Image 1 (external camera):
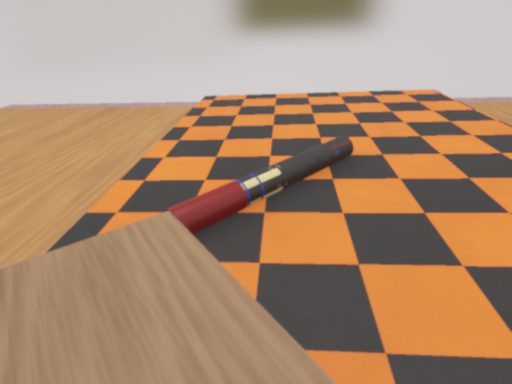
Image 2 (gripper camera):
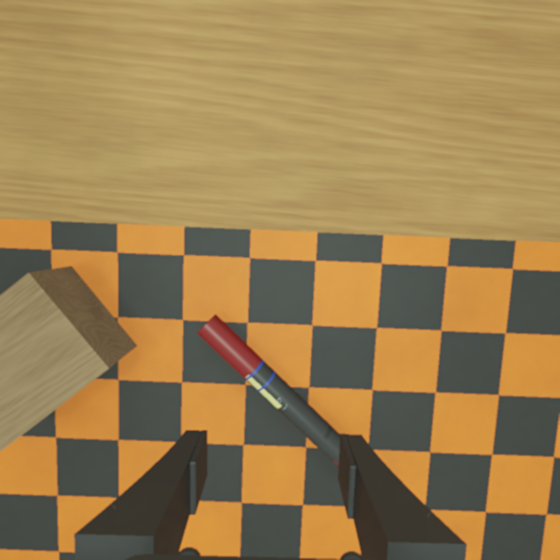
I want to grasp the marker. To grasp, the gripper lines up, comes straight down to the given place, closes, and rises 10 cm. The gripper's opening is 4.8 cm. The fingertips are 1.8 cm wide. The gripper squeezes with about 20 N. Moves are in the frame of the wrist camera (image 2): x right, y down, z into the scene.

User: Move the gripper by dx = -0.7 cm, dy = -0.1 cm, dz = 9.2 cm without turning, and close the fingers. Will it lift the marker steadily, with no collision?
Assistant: No
